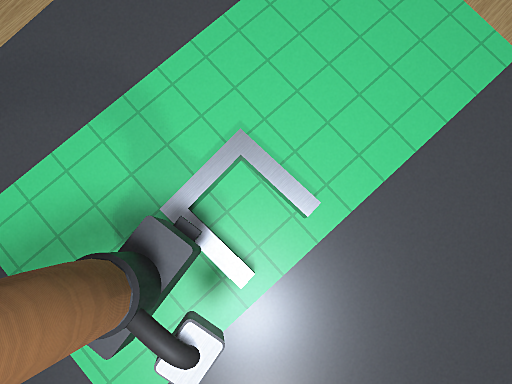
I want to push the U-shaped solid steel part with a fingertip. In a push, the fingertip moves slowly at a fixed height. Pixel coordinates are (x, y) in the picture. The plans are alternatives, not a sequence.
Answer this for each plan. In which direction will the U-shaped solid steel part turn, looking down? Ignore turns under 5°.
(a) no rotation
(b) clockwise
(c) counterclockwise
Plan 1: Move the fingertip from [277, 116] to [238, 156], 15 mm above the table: c
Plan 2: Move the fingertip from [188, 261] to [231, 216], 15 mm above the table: c
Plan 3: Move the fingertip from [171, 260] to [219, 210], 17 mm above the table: a
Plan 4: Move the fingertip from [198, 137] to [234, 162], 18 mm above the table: b
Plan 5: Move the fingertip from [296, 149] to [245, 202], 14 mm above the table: b
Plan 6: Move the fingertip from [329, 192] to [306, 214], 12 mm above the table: b
